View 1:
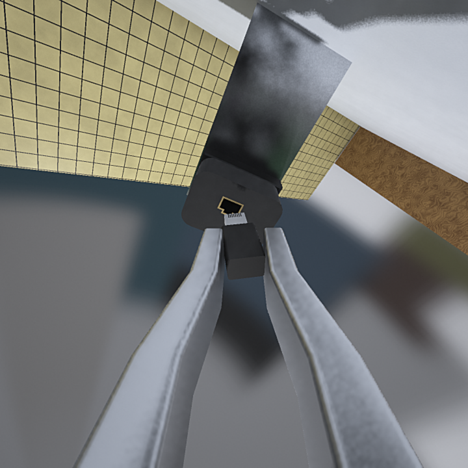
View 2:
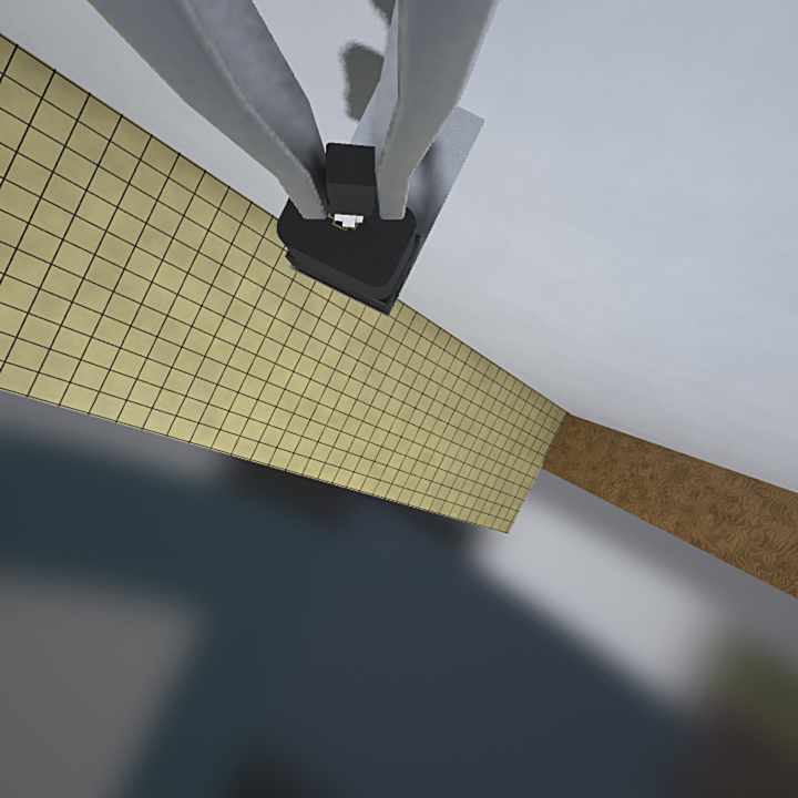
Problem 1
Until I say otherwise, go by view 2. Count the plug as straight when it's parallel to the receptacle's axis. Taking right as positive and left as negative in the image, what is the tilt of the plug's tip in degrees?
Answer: -8°

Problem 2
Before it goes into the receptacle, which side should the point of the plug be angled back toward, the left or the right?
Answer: It should be angled back toward the right.

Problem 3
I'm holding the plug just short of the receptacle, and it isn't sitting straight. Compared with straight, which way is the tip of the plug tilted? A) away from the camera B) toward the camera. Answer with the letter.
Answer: A

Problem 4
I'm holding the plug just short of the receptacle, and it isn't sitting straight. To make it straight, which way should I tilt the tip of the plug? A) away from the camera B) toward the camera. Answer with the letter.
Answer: B

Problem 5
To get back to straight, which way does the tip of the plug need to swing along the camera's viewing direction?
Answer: Toward the camera

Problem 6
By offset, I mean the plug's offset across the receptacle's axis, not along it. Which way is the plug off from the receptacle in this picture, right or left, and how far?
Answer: Right, 1.3 mm

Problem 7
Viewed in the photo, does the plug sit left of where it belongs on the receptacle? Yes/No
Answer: No

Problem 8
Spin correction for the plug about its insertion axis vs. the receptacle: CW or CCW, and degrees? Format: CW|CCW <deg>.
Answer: CW 26

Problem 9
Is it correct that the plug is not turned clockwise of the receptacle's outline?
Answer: Yes

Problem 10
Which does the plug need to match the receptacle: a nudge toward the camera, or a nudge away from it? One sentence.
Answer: It needs a nudge away from the camera.
